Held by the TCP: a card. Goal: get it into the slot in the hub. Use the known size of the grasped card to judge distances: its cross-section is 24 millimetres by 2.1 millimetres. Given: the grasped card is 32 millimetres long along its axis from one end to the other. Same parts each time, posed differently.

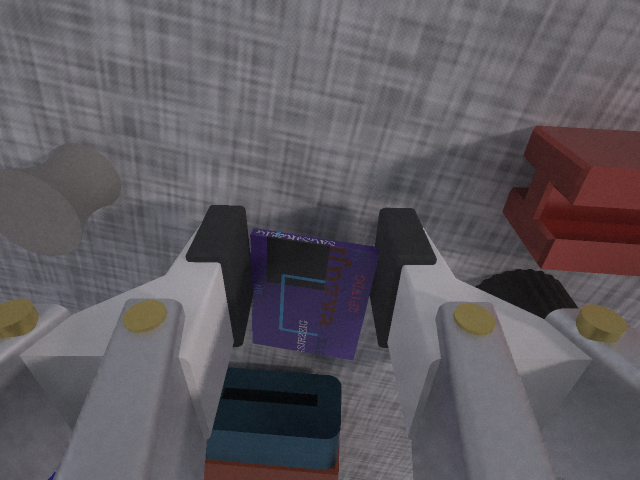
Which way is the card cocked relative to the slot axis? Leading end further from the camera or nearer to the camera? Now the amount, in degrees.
2 deg further

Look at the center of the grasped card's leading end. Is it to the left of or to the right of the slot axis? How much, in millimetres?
8.9 mm right
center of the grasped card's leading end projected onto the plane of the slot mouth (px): [303, 395]

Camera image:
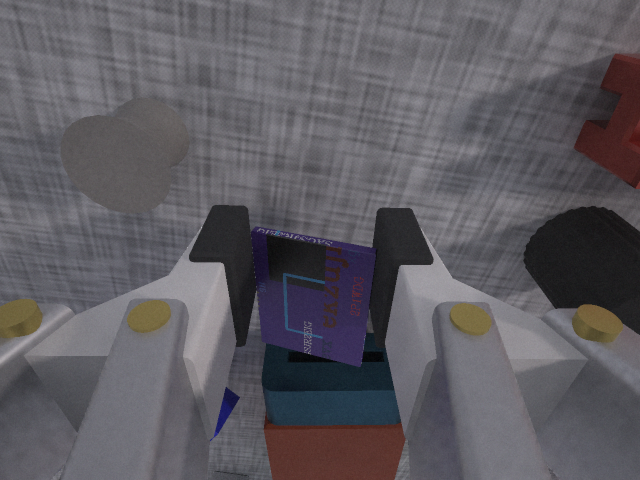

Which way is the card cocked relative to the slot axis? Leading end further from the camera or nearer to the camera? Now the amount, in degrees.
1 deg nearer

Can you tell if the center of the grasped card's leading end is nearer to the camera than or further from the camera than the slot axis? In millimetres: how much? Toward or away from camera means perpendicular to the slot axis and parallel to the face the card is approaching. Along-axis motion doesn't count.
6.2 mm nearer

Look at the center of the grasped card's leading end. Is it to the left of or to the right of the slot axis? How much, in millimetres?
6.3 mm left
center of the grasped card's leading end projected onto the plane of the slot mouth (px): [311, 376]

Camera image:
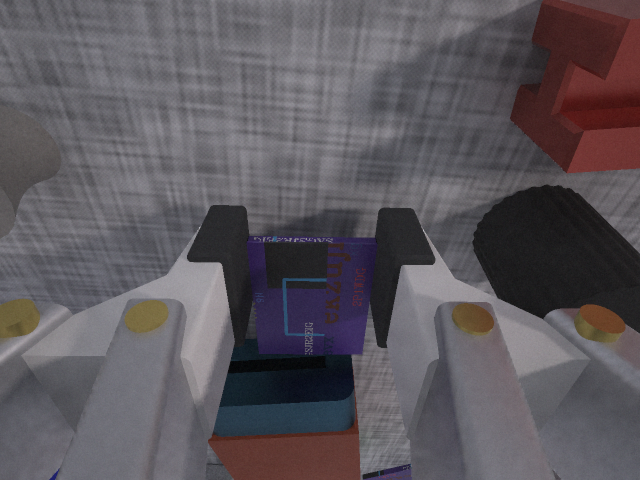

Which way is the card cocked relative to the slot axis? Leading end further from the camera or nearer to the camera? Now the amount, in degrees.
4 deg nearer

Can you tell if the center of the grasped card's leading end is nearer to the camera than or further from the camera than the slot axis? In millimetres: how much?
2.6 mm nearer

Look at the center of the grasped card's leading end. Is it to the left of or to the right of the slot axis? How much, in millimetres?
9.1 mm right
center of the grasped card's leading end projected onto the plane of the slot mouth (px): [312, 362]

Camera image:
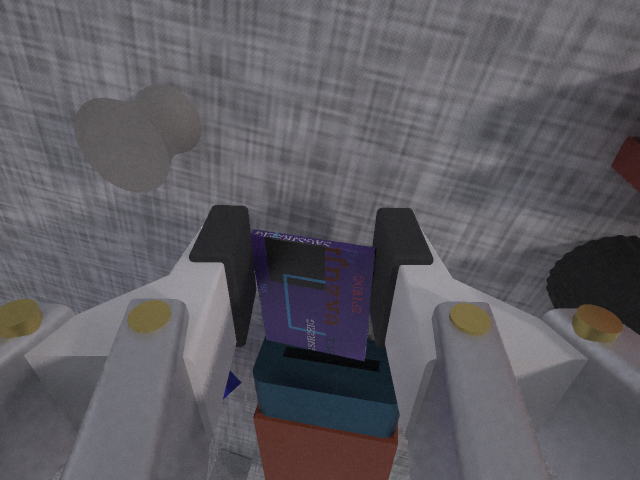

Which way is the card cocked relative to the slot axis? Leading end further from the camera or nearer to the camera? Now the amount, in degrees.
1 deg further

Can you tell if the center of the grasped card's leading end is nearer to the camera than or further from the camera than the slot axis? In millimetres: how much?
3.6 mm nearer

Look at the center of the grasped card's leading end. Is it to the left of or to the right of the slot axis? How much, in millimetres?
4.0 mm left
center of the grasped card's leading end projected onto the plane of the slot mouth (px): [315, 369]

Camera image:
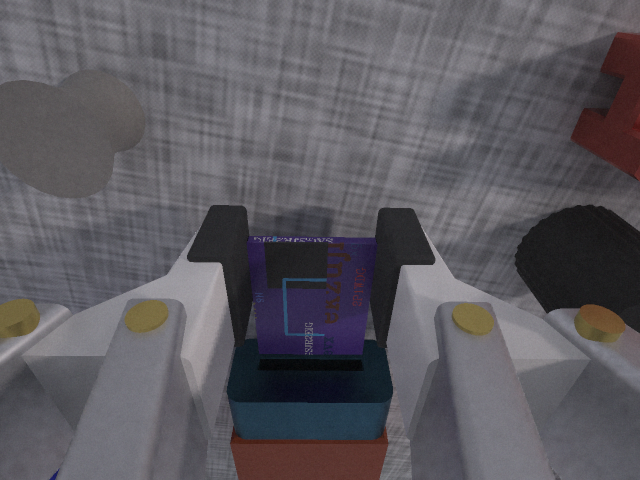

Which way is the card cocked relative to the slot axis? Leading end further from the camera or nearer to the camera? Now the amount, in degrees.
0 deg

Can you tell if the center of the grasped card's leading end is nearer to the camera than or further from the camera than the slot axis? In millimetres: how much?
0.0 mm

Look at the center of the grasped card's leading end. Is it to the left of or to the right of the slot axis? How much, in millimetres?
0.0 mm
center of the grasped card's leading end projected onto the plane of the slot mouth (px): [310, 364]

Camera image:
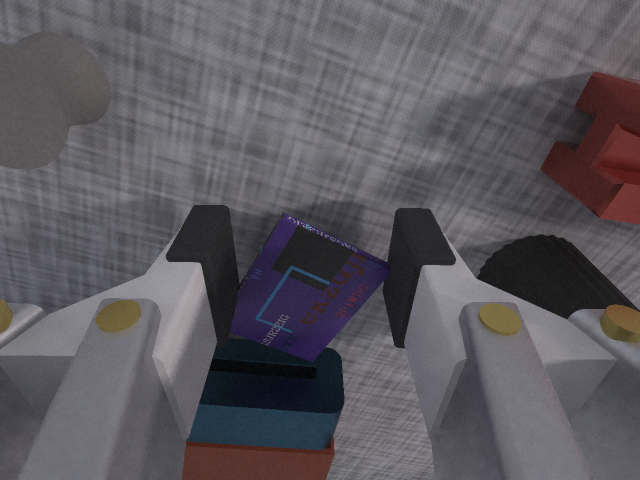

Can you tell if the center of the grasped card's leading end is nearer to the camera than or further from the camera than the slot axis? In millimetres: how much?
1.9 mm further

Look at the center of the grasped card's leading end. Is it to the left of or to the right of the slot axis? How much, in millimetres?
0.1 mm right
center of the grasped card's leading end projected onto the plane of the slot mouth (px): [264, 361]

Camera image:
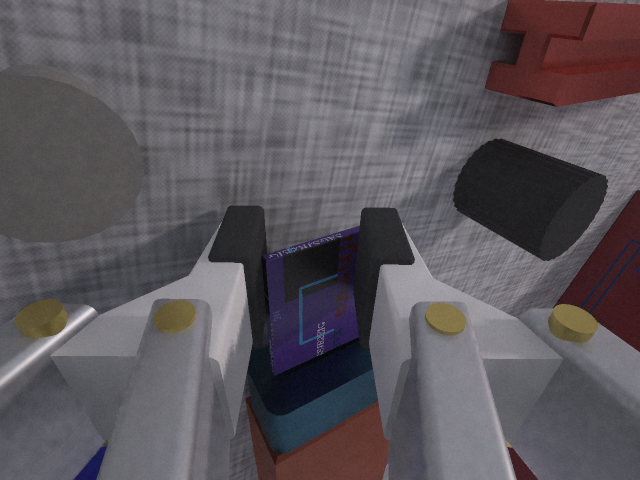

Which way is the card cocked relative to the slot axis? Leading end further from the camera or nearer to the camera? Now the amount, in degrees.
0 deg

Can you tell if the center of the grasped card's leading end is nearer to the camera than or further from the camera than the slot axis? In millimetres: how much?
1.8 mm nearer

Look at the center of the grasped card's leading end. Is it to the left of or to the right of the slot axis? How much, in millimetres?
1.8 mm left
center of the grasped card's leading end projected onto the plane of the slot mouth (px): [319, 354]

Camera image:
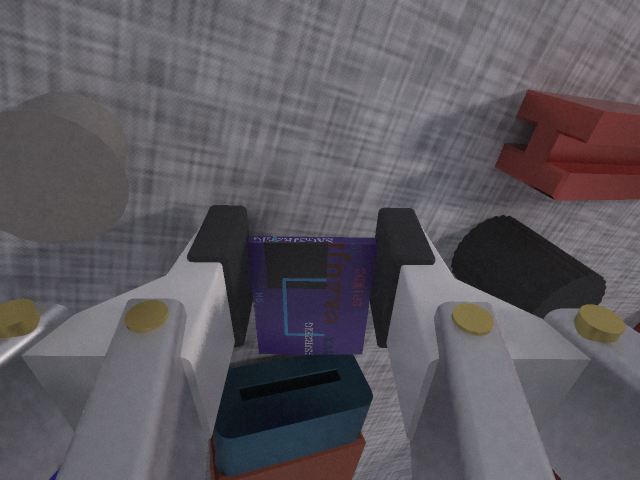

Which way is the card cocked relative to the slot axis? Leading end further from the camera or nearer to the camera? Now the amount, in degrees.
3 deg further

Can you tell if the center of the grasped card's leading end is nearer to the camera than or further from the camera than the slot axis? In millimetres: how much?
1.7 mm further

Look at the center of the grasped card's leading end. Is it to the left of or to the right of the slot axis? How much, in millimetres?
3.1 mm right
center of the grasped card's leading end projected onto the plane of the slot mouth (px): [305, 380]
